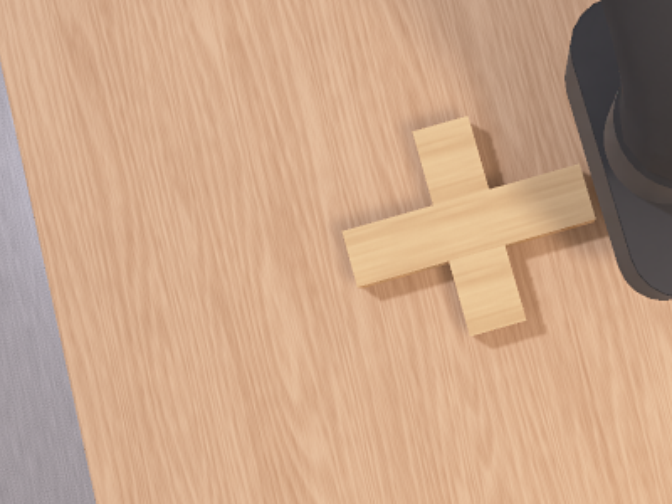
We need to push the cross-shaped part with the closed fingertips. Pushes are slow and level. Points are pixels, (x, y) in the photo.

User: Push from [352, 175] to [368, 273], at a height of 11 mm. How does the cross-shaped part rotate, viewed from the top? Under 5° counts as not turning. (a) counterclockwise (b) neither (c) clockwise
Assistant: a
